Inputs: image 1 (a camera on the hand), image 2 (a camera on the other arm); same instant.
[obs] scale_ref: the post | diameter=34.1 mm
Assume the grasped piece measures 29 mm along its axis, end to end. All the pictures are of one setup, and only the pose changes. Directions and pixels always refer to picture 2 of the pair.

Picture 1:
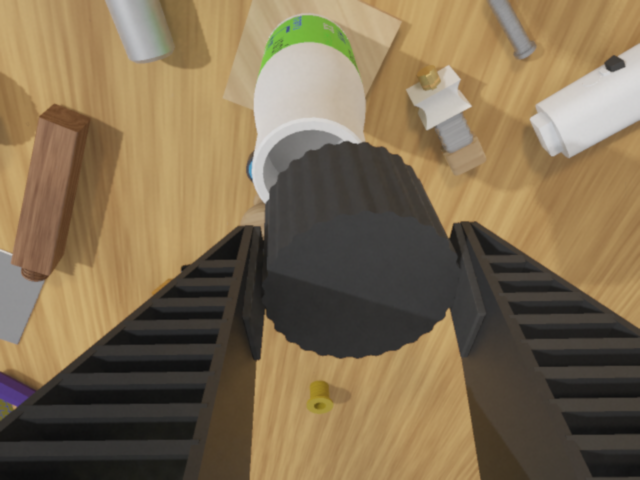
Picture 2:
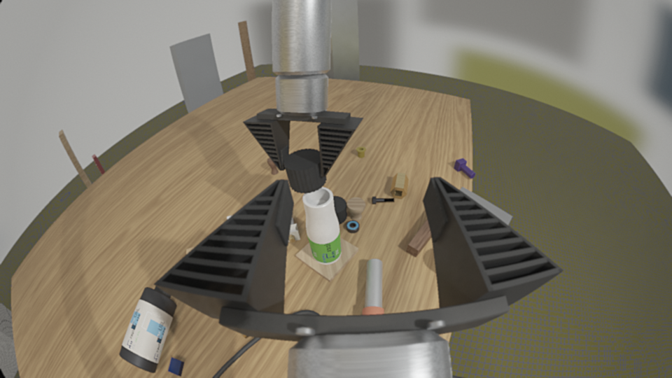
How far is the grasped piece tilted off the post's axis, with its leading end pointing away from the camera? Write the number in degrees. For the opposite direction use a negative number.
-1

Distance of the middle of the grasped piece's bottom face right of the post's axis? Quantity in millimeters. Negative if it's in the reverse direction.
-7
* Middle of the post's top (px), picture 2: (317, 196)

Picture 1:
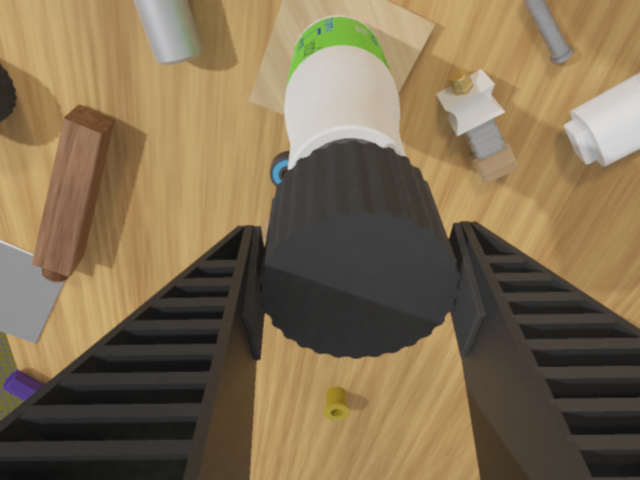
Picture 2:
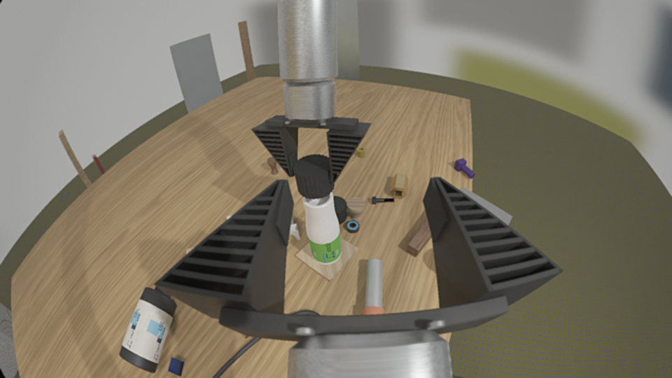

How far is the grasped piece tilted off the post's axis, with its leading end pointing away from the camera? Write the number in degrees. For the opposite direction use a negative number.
0

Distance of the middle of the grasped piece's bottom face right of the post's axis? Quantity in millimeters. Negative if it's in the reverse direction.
0
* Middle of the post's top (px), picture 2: (317, 196)

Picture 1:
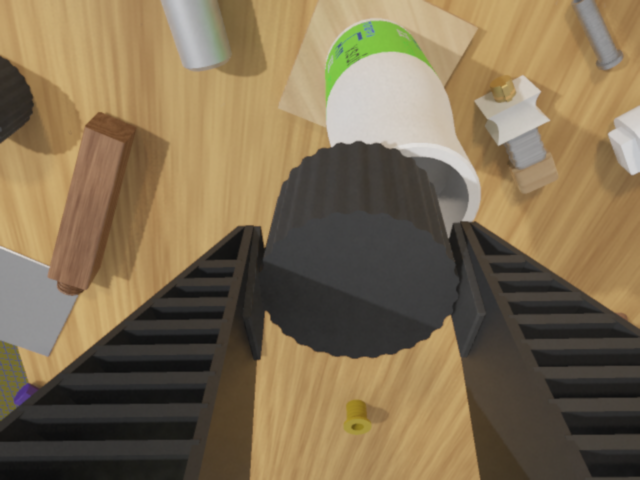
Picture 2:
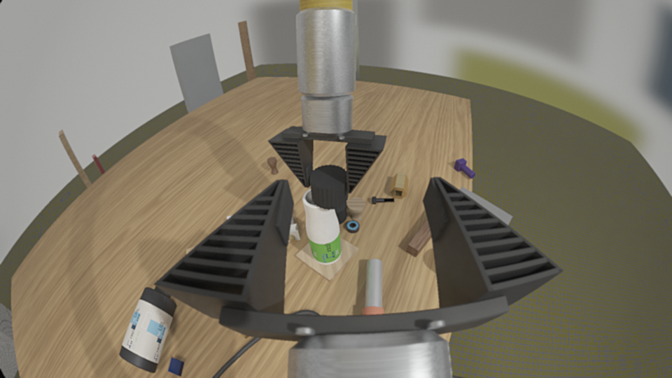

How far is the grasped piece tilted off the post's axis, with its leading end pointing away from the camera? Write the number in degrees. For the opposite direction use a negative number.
1

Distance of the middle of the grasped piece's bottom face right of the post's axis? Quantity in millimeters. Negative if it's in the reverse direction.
13
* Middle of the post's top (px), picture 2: (317, 196)

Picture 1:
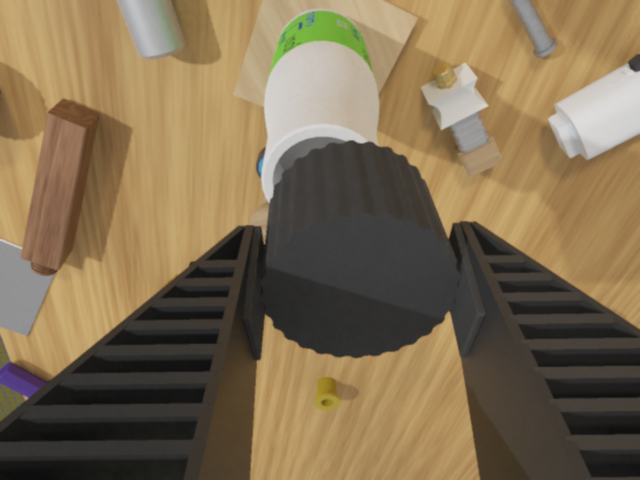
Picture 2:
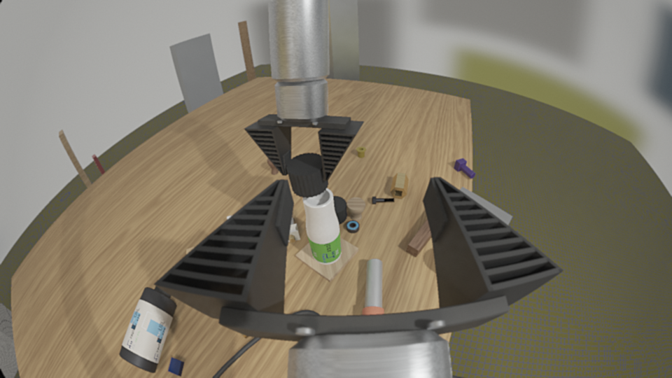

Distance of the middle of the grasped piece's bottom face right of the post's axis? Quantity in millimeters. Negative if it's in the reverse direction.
-6
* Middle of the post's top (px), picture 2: (317, 196)

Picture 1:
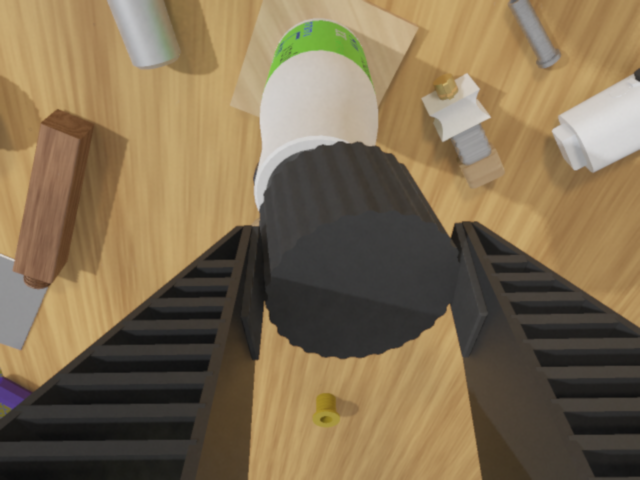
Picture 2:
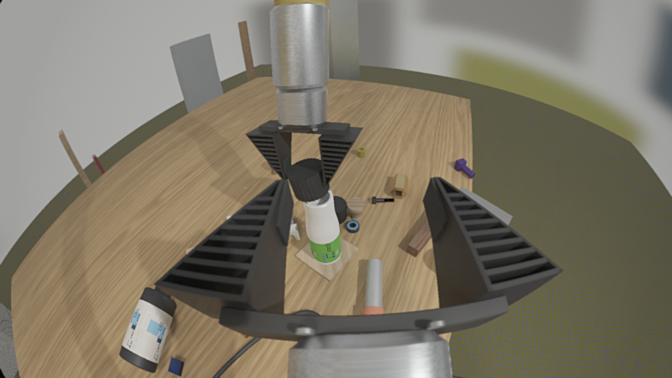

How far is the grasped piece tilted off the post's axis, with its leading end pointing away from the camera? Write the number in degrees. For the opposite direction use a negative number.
-4

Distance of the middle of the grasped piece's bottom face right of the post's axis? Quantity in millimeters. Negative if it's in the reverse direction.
-5
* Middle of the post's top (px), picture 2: (317, 196)
